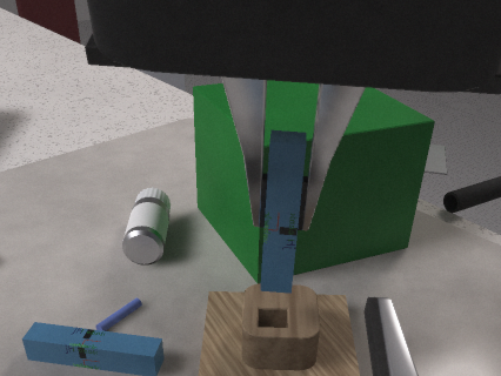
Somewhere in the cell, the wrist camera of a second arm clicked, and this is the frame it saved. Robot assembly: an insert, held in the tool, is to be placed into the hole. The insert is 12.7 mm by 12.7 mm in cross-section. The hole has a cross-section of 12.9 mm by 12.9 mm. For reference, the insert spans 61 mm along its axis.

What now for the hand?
Tilt the insert's top 3° towards the camera, pivoting on its tip. Turn it 3° counterclockwise, as seen from its top. Shift the insert 0.5 mm left and 3.9 mm away from the camera. Then slide it straight in.
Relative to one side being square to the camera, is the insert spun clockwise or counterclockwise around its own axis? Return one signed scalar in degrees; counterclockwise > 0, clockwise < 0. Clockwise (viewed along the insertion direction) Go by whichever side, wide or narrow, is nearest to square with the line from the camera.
0
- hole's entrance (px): [273, 317]
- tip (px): [276, 283]
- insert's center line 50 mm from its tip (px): [285, 167]
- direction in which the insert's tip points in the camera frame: [-0.06, 0.81, 0.58]
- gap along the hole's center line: 20.8 mm
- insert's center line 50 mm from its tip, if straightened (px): [282, 170]
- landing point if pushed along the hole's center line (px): [274, 323]
